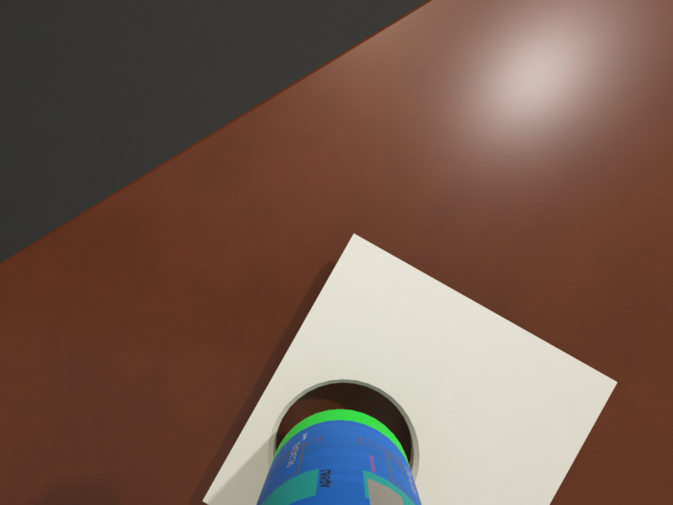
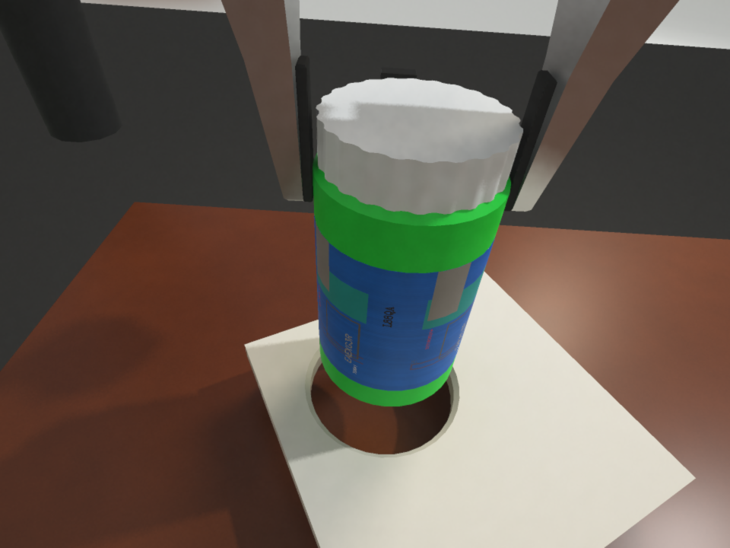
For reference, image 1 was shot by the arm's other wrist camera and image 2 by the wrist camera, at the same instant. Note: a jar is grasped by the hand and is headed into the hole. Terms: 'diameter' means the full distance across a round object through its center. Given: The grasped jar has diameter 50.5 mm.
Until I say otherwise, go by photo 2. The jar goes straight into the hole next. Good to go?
Yes. It's lined up and straight, so guide it straight in.
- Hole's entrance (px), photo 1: (343, 455)
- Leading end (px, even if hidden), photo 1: (340, 476)
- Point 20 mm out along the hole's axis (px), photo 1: (343, 483)
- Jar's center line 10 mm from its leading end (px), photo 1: (340, 492)
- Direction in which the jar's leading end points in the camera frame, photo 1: [0.01, 0.02, 1.00]
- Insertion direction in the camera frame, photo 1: [0.01, 0.02, 1.00]
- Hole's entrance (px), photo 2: (382, 381)
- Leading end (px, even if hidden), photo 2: (386, 349)
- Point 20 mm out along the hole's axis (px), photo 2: (386, 351)
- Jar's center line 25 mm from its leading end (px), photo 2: (392, 304)
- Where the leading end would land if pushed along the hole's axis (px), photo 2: (382, 377)
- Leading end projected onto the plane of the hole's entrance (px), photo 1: (340, 451)
